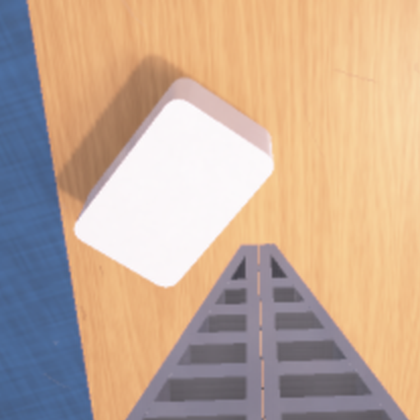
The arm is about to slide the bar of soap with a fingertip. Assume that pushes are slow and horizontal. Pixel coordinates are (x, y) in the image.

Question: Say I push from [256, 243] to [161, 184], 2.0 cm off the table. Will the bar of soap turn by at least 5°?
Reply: No.
